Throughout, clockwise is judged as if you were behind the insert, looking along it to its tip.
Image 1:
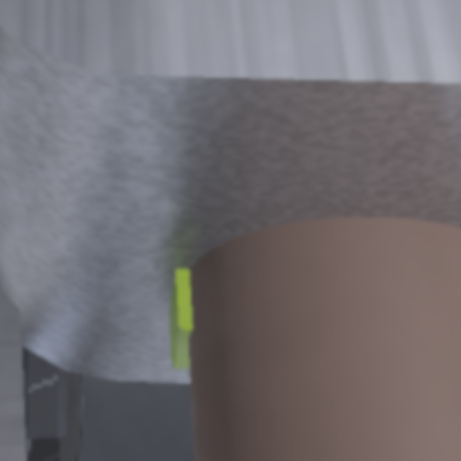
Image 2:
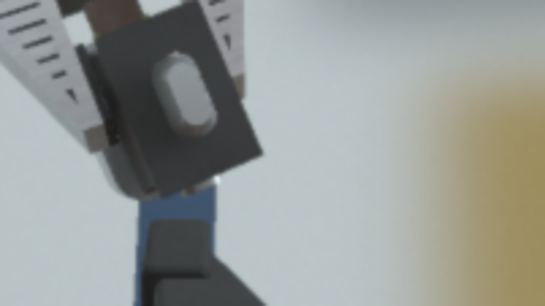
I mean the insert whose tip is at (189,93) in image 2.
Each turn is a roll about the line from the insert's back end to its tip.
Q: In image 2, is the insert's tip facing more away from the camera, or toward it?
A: toward
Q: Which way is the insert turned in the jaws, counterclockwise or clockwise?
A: clockwise
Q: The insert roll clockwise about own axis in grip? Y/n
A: yes
